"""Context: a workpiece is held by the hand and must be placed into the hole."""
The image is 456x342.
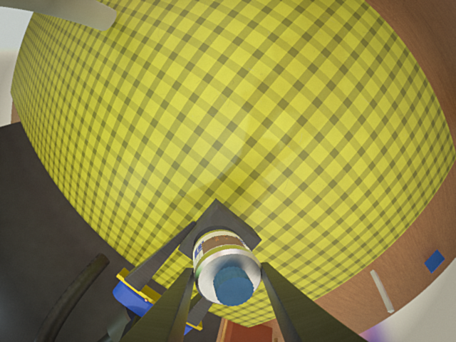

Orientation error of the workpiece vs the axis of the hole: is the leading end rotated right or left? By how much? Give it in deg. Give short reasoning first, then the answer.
Leading end at [219, 252]
50 mm back along its center line: [233, 288]
If it were straight, that would be at [224, 289]
The difference has a component of 9.7 px right
At about 1.84 px/mm, that's 9.7 / 1.84 = 5.3 mm
Its rear end leans asin(5.3 / 50) = 6° that way, so its leading end points left
Answer: 6° left

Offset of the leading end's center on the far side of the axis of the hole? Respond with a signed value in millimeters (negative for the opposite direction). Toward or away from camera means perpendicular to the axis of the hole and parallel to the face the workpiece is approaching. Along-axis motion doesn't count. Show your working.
Leading end at [219, 252], hole at [217, 248]
Gap along the axis ≈ 27.5 mm
Pushed straight in, it lands at [217, 240]
Its miss has a component of 7.8 px closer to the camera
Scale that way ≈ 0.95 px/mm
Offset = 7.8 / 0.95 = 8.2 mm
Answer: -8.2
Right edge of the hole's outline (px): [242, 245]
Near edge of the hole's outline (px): [215, 225]
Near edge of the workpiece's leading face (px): [216, 231]
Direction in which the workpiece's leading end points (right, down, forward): [-0.21, 0.02, 0.98]
